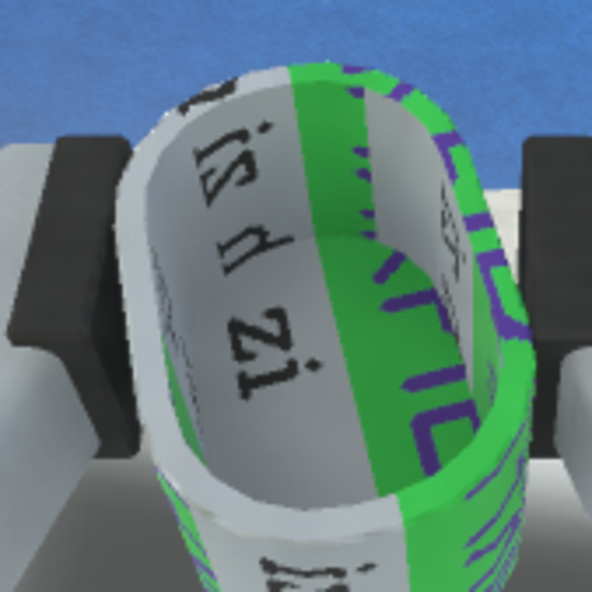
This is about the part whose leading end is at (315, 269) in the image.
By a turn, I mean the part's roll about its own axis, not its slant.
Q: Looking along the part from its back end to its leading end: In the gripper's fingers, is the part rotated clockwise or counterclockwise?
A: Clockwise

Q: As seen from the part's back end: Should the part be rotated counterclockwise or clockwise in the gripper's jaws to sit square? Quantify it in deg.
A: Counterclockwise, 16 degrees

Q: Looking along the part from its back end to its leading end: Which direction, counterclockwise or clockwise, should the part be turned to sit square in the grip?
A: Counterclockwise
